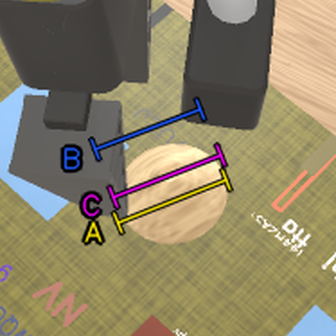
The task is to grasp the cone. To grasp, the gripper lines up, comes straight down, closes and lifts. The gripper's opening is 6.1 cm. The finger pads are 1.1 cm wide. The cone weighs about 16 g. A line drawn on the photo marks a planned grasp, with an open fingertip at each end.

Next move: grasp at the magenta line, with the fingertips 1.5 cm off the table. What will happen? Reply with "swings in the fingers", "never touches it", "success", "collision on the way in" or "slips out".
slips out
